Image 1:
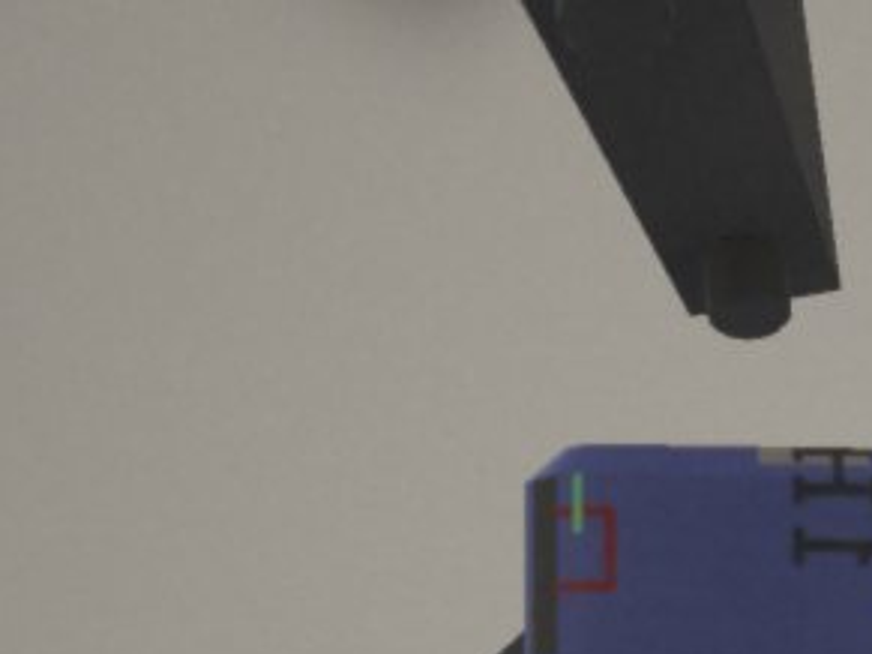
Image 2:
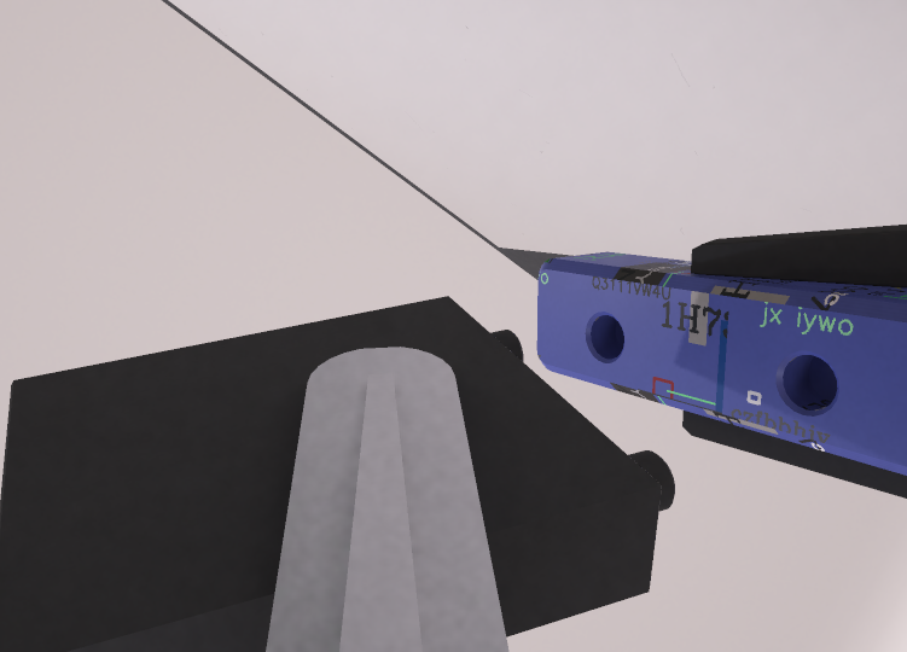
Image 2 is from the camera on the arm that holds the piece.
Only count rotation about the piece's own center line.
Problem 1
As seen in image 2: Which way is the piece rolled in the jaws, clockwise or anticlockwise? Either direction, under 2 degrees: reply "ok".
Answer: ok
